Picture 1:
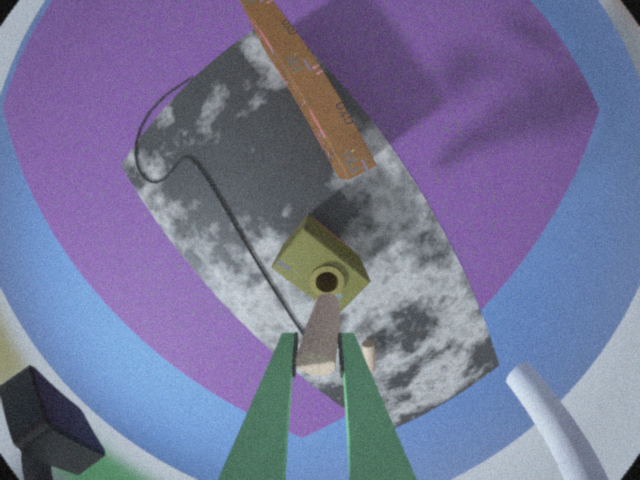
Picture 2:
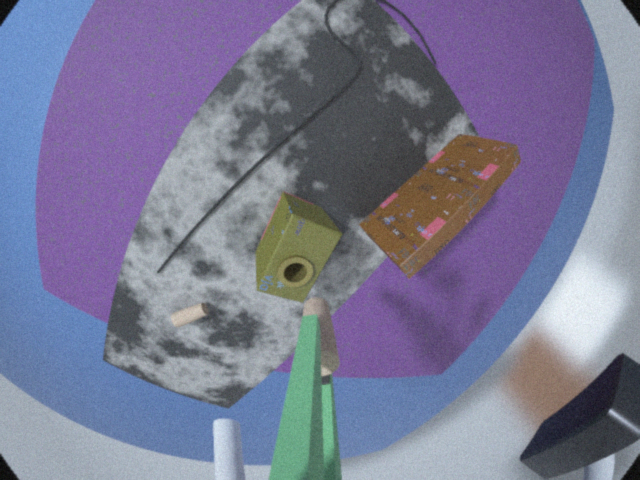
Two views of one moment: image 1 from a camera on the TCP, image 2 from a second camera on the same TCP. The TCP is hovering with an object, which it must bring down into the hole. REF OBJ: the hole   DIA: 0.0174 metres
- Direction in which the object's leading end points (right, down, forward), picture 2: [-0.04, -0.34, 0.94]
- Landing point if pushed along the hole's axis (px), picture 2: (303, 270)
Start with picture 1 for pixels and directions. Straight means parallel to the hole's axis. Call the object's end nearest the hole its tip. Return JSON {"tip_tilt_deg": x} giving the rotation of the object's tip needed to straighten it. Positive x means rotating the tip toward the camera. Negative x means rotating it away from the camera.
{"tip_tilt_deg": -9.5}
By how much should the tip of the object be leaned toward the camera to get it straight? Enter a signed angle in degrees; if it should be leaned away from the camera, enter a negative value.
-9.5°
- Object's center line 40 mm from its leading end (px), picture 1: (316, 357)
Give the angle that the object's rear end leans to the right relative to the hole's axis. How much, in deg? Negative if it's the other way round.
-9.2
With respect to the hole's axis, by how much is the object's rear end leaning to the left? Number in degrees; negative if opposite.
9.2
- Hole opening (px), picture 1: (326, 282)
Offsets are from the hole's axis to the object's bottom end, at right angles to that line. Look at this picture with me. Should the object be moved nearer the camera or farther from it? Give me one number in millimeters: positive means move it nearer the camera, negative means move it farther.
-6.1 mm
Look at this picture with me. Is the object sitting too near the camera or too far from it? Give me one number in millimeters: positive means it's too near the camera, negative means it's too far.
+6.1 mm
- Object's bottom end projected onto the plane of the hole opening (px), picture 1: (326, 274)
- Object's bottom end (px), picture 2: (316, 307)
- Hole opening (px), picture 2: (295, 272)
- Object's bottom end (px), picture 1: (328, 303)
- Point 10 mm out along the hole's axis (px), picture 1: (327, 288)
